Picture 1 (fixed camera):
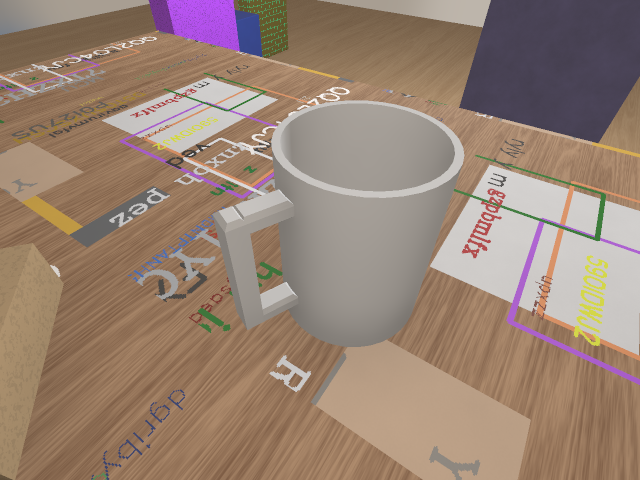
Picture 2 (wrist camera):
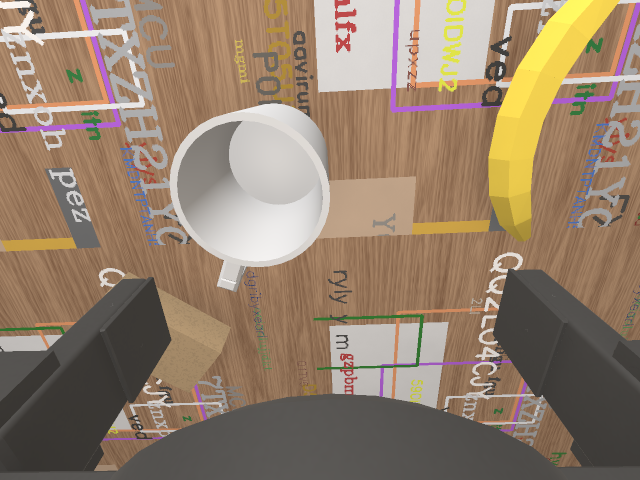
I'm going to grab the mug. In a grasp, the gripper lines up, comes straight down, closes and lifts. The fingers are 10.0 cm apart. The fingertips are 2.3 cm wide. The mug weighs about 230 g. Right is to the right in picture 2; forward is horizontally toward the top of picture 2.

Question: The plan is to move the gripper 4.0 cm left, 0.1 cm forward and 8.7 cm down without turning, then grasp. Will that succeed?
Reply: Yes.

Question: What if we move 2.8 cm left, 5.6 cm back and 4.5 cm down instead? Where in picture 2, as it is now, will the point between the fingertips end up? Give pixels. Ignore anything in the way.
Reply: [269, 343]

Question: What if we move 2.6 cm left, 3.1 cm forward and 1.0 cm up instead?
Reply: [220, 223]

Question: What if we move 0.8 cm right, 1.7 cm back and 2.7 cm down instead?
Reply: [347, 300]

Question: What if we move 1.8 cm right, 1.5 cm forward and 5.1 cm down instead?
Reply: [371, 203]
